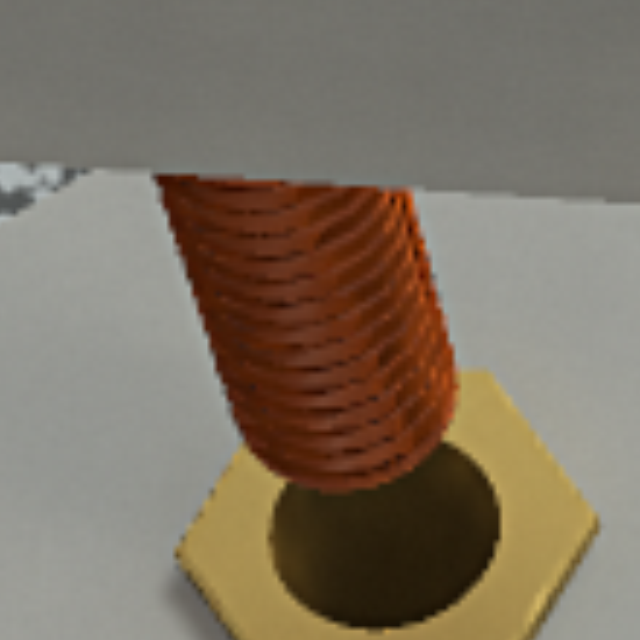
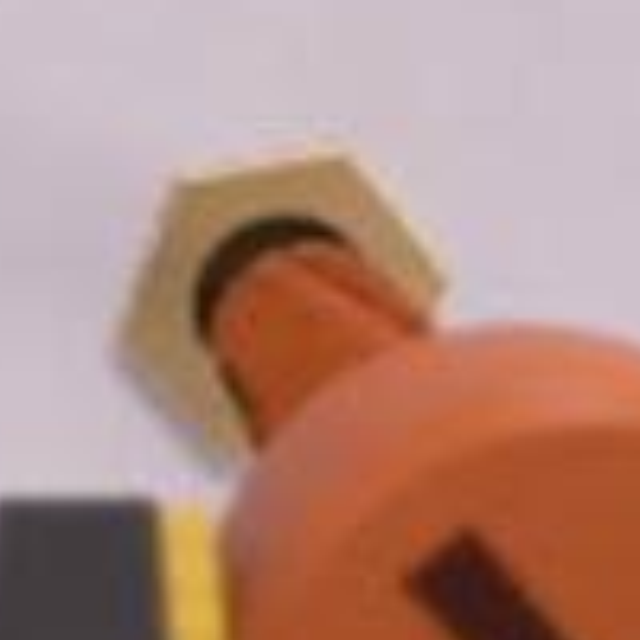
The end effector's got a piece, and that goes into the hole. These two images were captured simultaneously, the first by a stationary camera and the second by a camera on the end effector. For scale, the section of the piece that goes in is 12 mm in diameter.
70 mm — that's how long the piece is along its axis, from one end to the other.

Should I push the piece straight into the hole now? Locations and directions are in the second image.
Yes. It's lined up and straight, so guide it straight in.
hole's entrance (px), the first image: [384, 529]
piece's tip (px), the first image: [346, 398]
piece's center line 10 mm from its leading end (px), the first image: [314, 288]
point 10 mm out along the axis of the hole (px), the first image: [354, 426]
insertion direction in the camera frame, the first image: [0.05, 0.42, 0.91]
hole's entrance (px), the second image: [284, 305]
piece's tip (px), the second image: [308, 338]
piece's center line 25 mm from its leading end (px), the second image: [371, 428]
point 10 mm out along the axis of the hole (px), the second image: [303, 332]
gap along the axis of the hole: 13 mm
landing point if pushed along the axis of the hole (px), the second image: [284, 303]
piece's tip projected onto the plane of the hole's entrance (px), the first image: [384, 527]
